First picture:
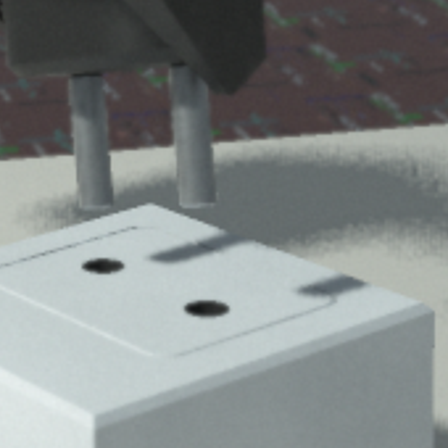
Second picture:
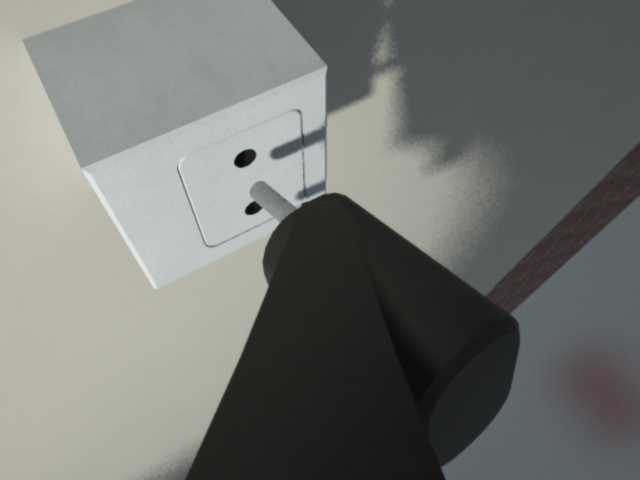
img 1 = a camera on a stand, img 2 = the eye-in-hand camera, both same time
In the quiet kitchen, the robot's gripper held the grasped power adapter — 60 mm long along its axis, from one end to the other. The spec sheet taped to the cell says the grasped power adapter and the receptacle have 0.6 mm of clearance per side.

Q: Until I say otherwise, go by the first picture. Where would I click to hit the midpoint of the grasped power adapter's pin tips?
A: (146, 208)
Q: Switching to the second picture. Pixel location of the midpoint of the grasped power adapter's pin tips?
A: (267, 220)
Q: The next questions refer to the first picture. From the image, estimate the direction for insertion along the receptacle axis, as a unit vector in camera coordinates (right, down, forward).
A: [0.07, 0.97, 0.24]
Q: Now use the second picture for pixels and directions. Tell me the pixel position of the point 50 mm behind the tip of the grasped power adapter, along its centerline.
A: (429, 365)
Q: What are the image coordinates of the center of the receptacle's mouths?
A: (250, 184)
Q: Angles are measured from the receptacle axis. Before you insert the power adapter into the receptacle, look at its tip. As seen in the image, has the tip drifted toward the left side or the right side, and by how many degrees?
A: The left side, 11.4 degrees
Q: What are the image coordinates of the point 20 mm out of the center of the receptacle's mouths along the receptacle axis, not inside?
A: (291, 248)
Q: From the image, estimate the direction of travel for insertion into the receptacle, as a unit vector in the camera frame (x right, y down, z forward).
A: [-0.50, -0.74, 0.44]
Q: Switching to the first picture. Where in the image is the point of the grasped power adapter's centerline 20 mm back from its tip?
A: (132, 44)
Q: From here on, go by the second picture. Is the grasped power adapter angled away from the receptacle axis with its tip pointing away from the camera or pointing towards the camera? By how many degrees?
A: Away, 13.1 degrees
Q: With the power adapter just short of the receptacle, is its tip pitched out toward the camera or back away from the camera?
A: Back away from the camera
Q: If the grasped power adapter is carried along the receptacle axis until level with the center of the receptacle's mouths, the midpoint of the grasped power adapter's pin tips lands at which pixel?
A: (246, 187)
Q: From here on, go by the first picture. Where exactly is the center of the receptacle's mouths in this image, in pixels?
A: (153, 286)
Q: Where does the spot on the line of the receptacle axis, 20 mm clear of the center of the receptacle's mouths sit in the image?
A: (149, 132)
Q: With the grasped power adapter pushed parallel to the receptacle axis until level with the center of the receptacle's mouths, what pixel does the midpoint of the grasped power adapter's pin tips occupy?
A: (148, 289)
